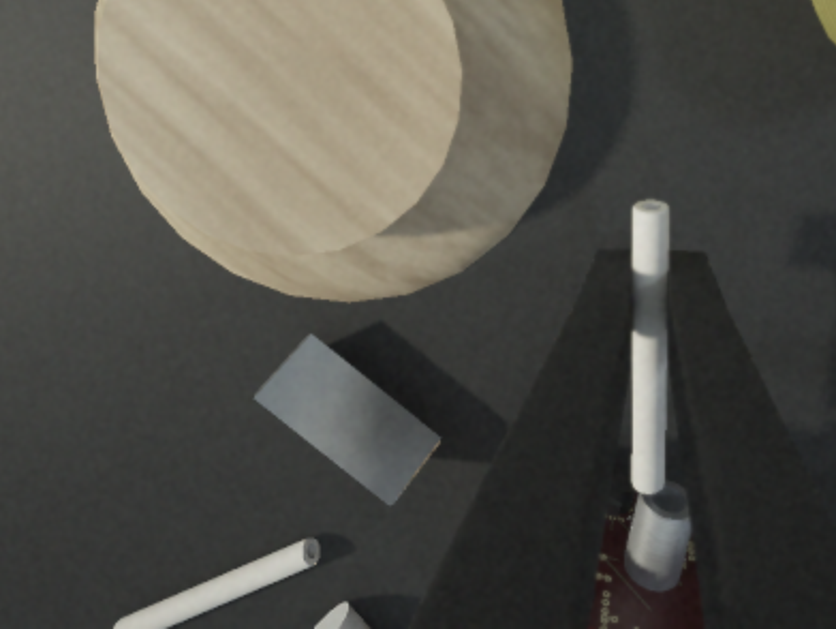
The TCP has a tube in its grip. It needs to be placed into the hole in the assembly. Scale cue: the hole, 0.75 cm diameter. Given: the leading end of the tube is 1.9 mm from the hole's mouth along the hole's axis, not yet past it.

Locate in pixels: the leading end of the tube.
(648, 481)

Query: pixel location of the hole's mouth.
(668, 498)

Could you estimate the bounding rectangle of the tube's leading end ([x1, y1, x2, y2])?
[632, 469, 664, 493]

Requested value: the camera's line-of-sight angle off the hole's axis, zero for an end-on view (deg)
54

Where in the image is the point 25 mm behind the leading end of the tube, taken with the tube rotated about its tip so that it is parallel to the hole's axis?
(674, 370)

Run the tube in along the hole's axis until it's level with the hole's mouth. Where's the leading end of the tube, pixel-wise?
(646, 489)

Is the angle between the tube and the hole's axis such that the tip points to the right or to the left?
Right

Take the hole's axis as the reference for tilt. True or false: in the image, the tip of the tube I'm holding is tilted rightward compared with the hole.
True

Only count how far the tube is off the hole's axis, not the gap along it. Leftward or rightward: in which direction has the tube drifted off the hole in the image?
Leftward

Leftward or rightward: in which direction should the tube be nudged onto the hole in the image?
Rightward

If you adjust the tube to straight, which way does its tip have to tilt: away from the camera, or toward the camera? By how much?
Toward the camera, 8 degrees

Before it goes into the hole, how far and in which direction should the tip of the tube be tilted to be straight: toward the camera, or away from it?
8° toward the camera

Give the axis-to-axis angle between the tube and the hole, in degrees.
13
